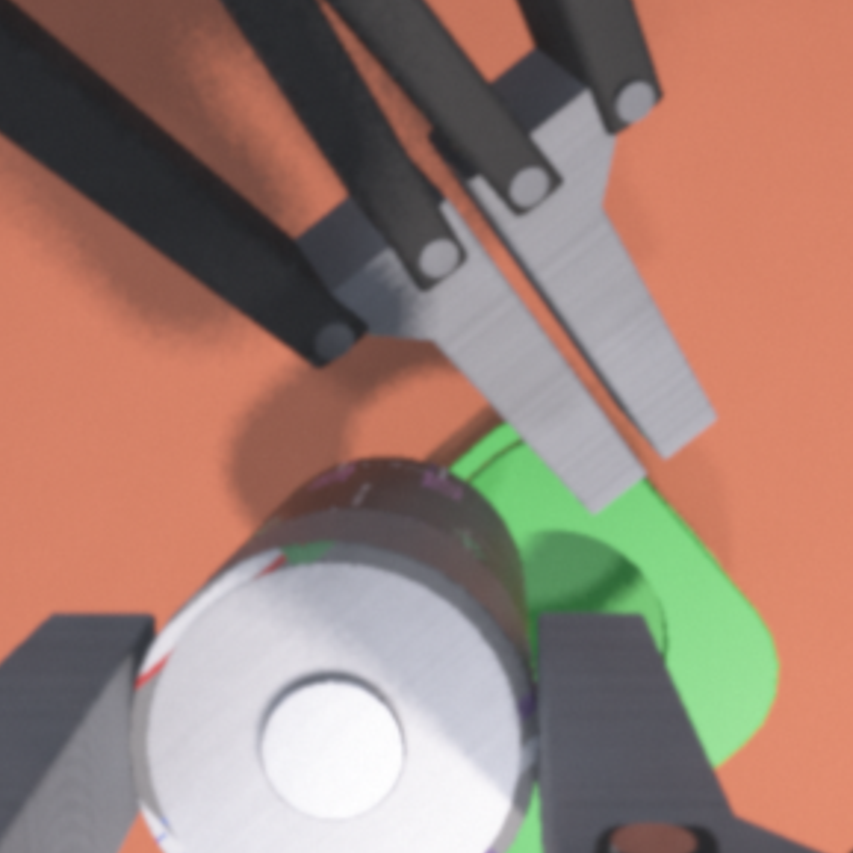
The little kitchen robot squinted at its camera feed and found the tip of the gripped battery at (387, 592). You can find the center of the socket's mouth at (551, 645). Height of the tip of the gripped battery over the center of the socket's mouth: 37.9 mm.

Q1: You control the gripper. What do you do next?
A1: Shift the gripped battery 20.9 mm to the right and 15.6 mm toward the bottom of the picture. Then guide it straight in.
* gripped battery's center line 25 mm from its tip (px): (370, 641)
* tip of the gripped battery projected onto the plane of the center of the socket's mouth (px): (406, 539)
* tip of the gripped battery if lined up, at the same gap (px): (562, 719)
